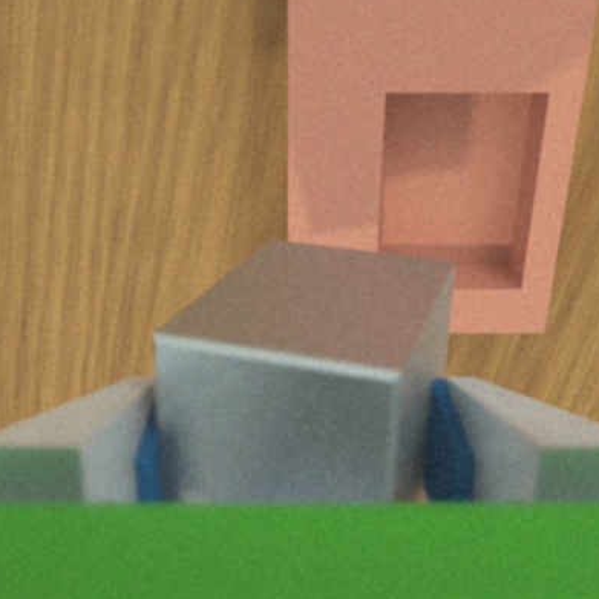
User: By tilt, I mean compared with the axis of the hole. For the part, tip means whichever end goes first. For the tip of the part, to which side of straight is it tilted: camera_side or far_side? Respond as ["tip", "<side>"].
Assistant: ["tip", "far_side"]

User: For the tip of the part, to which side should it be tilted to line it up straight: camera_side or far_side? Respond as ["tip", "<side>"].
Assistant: ["tip", "camera_side"]

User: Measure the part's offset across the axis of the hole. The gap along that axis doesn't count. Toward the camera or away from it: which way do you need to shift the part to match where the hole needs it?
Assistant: Toward

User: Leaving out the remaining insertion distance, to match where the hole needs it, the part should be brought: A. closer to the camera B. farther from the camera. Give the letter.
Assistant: A

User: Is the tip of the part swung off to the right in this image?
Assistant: Yes.

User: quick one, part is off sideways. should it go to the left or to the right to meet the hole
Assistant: to the right
